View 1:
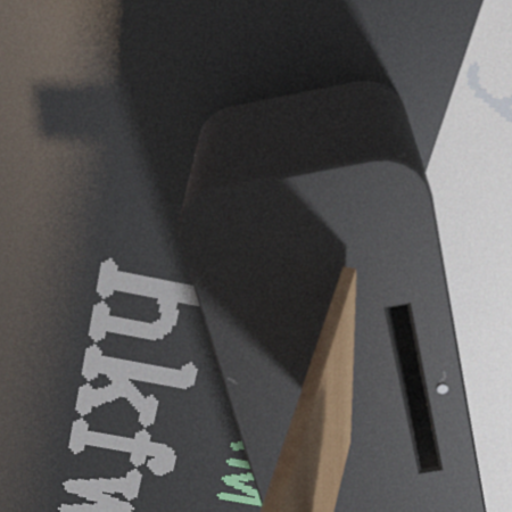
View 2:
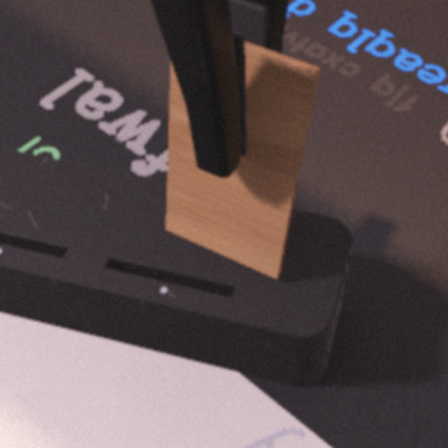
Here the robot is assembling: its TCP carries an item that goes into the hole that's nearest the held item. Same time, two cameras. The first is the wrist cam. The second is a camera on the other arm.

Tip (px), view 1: (347, 357)
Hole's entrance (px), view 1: (414, 392)
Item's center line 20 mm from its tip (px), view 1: (325, 434)
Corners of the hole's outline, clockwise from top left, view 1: (387, 309), (408, 305), (439, 468), (421, 471)
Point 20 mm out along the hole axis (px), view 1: (430, 474)
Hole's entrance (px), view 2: (170, 276)
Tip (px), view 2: (221, 252)
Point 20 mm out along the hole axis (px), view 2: (161, 238)
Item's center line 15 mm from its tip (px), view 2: (225, 215)
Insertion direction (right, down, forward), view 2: [0.01, 0.56, 0.83]
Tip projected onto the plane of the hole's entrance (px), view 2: (222, 257)
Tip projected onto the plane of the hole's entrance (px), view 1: (346, 347)
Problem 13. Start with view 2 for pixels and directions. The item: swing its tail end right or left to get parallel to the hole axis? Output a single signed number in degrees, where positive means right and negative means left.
-9
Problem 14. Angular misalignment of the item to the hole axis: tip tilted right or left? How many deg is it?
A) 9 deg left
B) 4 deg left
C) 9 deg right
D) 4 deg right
A
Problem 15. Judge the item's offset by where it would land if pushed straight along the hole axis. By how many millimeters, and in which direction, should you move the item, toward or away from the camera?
3.9 mm toward the camera
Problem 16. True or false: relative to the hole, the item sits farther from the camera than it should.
True
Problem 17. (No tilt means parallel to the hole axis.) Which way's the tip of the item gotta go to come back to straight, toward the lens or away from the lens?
Away
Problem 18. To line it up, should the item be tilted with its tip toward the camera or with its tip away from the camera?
Tilt it 10° with its tip away from the camera.
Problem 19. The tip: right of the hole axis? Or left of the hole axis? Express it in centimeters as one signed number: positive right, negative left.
1.69
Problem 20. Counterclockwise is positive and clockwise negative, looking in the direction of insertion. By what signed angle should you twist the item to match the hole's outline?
+12°
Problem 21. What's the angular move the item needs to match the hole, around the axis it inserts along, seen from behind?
12 degrees counterclockwise
